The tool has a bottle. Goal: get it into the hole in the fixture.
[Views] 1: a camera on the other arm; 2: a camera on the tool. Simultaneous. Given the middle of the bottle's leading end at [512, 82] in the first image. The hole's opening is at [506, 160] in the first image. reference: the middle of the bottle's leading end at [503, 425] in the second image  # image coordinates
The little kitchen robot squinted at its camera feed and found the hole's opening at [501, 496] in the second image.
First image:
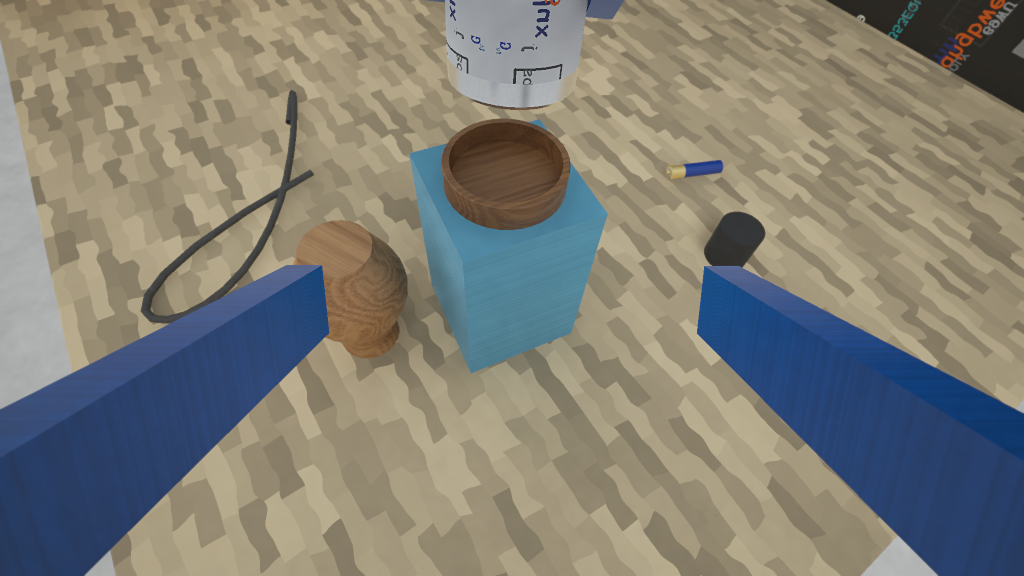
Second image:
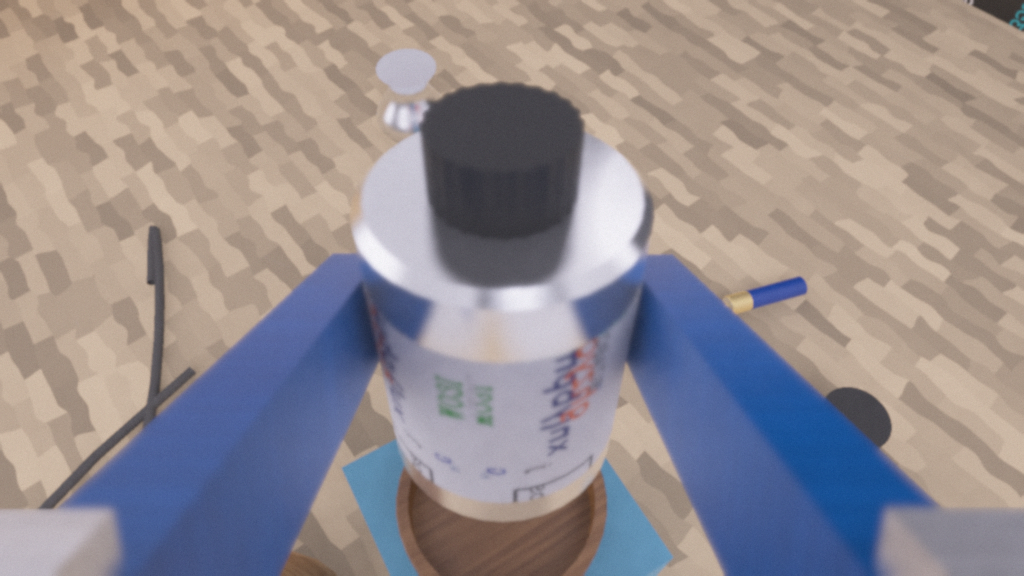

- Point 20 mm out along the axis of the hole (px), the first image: [508, 121]
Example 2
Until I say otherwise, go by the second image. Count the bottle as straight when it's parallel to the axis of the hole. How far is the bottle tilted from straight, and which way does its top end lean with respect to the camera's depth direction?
11 degrees, top end away from the camera
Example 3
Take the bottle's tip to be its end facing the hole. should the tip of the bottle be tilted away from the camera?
yes
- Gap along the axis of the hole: 32.9 mm
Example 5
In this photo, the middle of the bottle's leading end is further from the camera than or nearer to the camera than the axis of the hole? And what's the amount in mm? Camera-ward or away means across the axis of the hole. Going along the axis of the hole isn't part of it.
6.3 mm further
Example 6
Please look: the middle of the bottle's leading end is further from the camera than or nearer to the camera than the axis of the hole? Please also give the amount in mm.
6.3 mm further
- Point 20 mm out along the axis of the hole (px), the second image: [501, 471]
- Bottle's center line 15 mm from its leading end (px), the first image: [514, 40]
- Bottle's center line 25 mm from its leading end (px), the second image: [503, 355]
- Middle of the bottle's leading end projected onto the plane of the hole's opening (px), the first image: [508, 150]
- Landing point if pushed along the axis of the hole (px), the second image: [503, 472]
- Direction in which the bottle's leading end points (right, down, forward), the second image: [-0.01, 0.70, 0.71]
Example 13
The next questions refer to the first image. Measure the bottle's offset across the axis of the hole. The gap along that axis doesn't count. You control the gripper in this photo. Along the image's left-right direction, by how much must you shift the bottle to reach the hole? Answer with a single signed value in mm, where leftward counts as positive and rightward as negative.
+0.8 mm
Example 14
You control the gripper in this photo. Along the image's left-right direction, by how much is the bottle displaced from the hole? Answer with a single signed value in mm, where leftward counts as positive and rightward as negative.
-0.8 mm
